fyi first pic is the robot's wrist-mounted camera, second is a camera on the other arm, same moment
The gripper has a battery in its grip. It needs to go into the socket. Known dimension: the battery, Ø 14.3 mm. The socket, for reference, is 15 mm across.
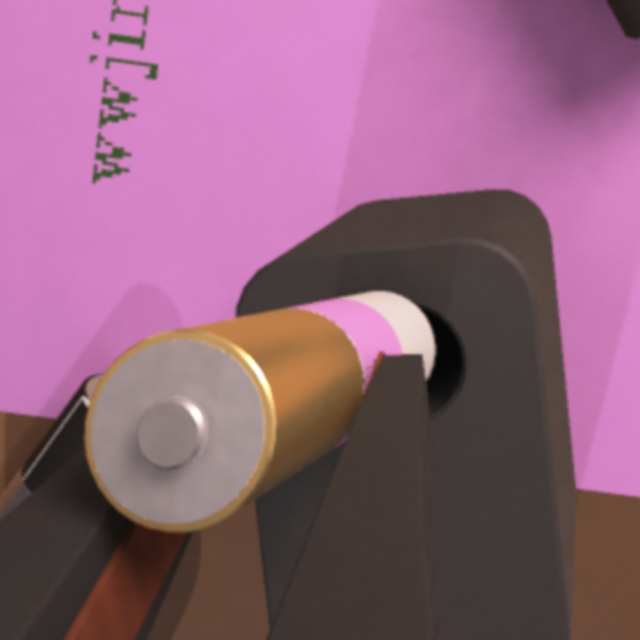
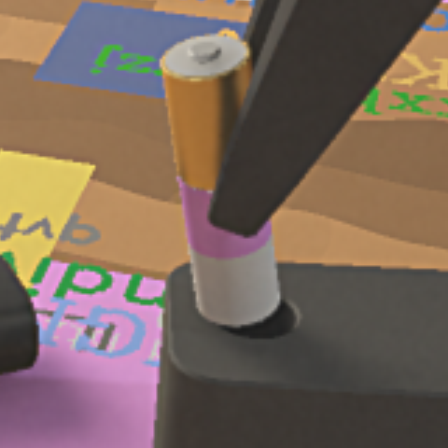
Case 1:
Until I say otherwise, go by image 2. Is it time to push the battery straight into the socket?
No. Swing the battery's rear end 10.6 degrees right and 4.5 degrees farther from the camera, pivoting on its tip. Shift the battery 2.9 mm right and 2.5 mm farther from the camera. Then guide it straight in.
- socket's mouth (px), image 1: (403, 364)
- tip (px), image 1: (377, 350)
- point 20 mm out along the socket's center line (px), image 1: (366, 424)
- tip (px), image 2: (238, 301)
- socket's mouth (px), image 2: (254, 312)
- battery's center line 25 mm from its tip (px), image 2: (222, 184)
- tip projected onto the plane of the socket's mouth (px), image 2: (236, 318)
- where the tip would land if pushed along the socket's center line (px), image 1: (384, 341)

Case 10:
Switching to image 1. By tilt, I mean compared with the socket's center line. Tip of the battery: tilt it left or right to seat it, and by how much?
Left by 4.1°

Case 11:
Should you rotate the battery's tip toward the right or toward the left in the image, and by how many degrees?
Toward the left, 4.1°
